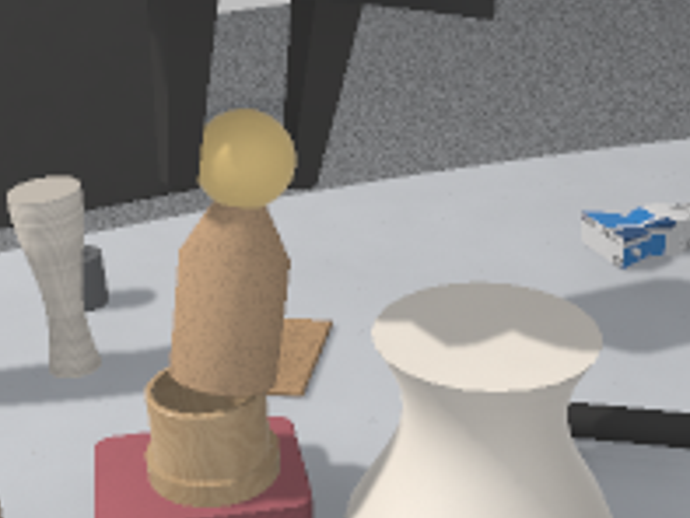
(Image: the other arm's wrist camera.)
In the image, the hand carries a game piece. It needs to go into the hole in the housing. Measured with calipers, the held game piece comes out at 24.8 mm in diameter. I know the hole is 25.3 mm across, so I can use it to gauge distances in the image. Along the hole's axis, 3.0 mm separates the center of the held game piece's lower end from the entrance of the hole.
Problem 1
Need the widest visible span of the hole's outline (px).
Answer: 108 px

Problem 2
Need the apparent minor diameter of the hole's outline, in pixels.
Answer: 53 px

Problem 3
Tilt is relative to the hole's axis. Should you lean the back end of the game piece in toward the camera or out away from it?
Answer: toward

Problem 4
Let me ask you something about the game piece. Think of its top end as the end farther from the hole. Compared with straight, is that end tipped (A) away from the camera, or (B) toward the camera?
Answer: A

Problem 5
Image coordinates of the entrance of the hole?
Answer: (204, 385)

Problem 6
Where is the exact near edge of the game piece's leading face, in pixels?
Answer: (226, 396)

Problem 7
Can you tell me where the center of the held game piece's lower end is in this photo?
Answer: (222, 377)

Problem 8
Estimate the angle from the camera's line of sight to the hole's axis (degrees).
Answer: 60°

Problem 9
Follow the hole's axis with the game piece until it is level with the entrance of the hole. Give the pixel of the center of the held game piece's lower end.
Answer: (223, 388)

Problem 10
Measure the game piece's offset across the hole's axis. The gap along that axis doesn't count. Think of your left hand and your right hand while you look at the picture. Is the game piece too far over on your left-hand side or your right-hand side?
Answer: It's too far over on the right-hand side.

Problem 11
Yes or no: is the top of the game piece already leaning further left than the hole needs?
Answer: no

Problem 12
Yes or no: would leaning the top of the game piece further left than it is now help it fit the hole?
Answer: yes
